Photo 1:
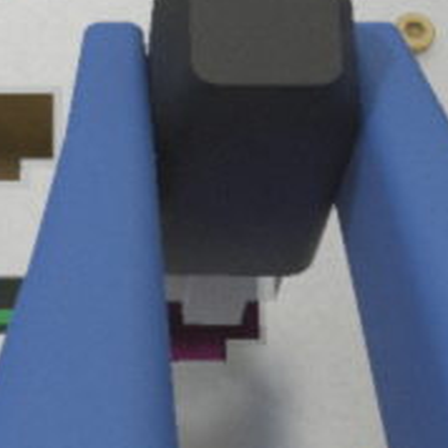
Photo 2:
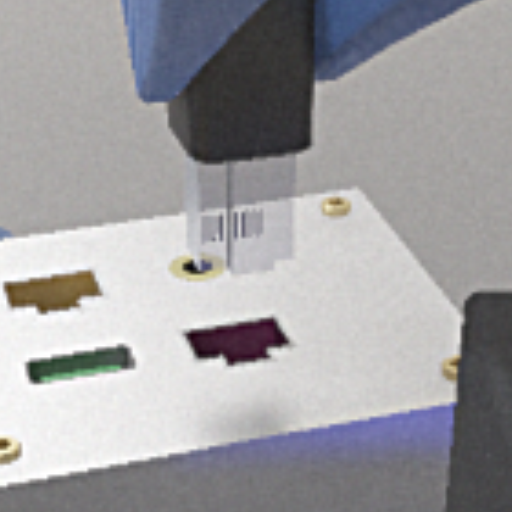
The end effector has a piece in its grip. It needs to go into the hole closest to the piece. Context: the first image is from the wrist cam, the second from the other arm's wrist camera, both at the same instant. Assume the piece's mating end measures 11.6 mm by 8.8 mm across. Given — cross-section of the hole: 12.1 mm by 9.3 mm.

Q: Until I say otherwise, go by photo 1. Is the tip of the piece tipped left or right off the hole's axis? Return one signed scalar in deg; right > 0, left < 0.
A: 0
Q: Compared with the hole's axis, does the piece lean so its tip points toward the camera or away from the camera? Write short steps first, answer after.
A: If it were straight, the piece would be seen about 20° from end-on
It's seen about 22° from end-on
Its back end leans 22 - 20 = 2° away from the camera, so its tip points toward the camera
Answer: toward
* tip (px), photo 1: (209,267)
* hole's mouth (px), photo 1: (195,304)
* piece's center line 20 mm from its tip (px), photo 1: (229,175)
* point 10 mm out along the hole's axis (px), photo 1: (202,269)
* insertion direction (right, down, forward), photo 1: [0.00, 0.40, 0.92]
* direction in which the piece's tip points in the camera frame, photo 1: [-0.02, 0.44, 0.90]
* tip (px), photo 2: (240,254)
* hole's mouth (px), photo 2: (236,338)
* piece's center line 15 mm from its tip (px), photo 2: (239,138)
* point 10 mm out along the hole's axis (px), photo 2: (235,268)
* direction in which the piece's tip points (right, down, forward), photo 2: [0.02, 0.88, 0.47]
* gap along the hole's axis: 12.3 mm
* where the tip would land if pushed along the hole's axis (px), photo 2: (241,340)
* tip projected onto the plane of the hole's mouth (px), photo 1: (200,310)
